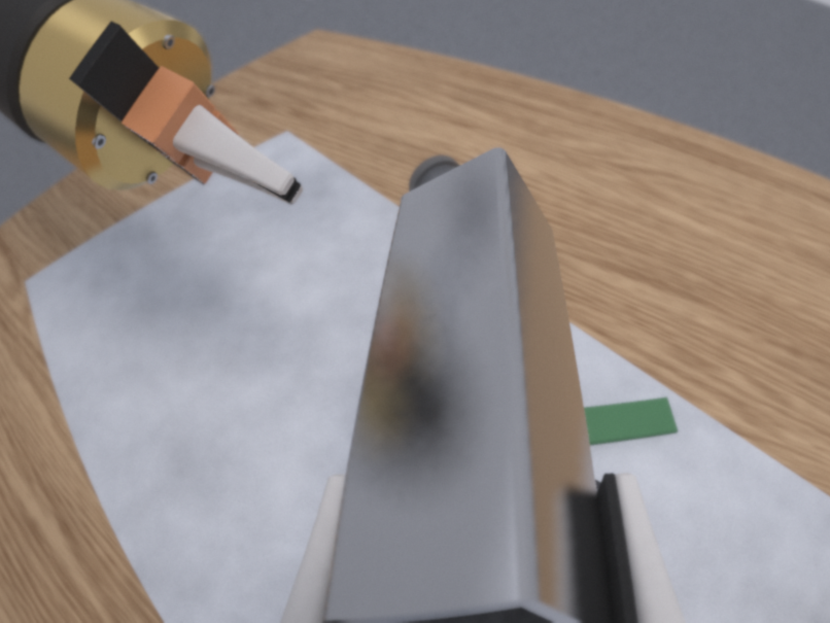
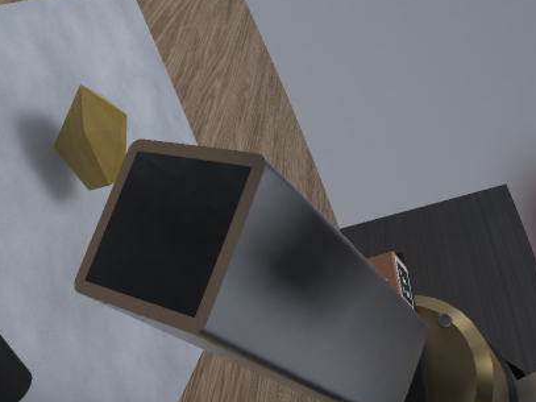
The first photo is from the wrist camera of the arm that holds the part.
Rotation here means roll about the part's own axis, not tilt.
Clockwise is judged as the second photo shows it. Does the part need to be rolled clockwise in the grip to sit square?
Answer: No

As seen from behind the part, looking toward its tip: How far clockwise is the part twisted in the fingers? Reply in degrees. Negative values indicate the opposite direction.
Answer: -29
